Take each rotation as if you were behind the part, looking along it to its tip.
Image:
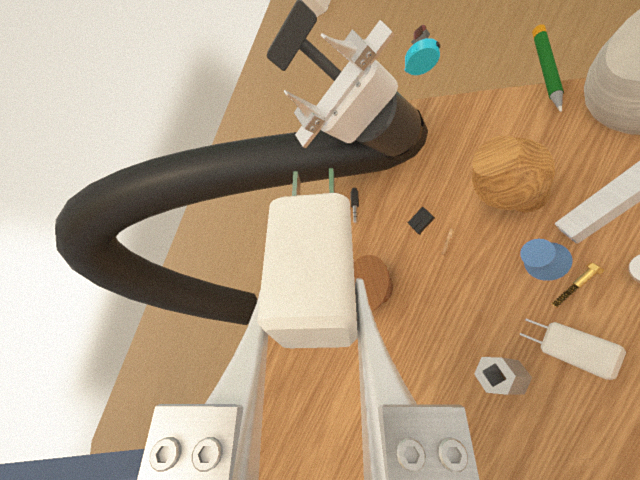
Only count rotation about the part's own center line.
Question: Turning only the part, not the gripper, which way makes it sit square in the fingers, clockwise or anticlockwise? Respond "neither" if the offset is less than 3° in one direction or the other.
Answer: Clockwise
